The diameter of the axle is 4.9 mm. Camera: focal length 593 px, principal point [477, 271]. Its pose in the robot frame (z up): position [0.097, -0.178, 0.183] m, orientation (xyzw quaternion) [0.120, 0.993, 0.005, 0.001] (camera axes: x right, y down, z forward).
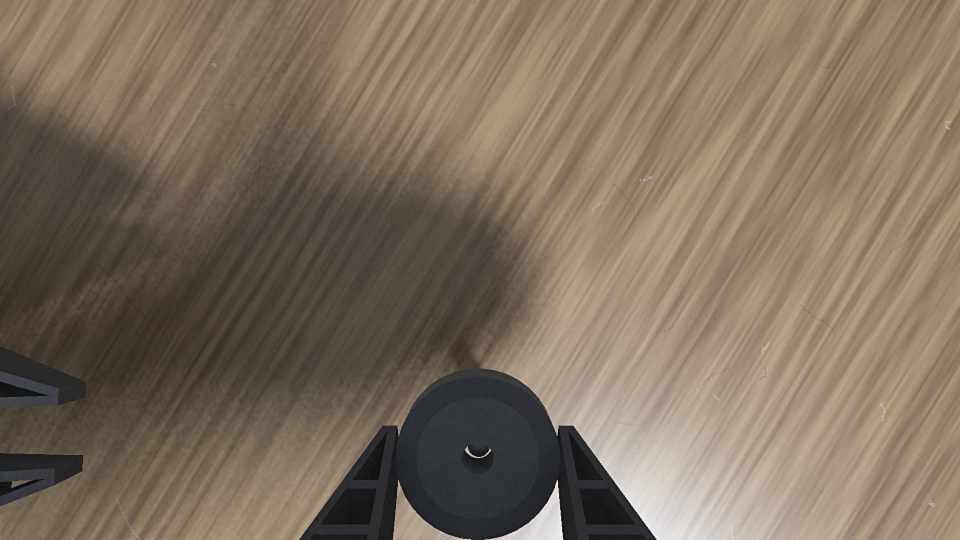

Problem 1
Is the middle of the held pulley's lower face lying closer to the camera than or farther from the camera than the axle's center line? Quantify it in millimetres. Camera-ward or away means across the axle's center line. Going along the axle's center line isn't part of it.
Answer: 0.6 mm closer
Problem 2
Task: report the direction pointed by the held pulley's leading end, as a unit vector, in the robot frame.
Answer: [-0.01, -0.01, -1.00]
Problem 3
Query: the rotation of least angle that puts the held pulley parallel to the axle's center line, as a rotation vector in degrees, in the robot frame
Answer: [1, 0, 0]
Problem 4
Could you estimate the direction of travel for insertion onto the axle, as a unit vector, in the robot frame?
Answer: [0.00, 0.00, -1.00]
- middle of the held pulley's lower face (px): [478, 443]
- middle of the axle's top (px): [478, 445]
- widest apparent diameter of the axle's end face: 22 px
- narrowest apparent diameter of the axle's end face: 22 px
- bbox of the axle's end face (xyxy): [467, 434, 489, 456]
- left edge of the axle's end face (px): [467, 445]
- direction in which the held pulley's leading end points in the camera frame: [0.00, -0.02, 1.00]
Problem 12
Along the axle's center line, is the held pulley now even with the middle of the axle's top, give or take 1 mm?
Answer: yes
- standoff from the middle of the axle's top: 0.3 mm
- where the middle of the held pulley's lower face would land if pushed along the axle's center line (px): [478, 442]
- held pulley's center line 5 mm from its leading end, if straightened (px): [478, 450]
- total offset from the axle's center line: 0.7 mm
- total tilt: 1 degree
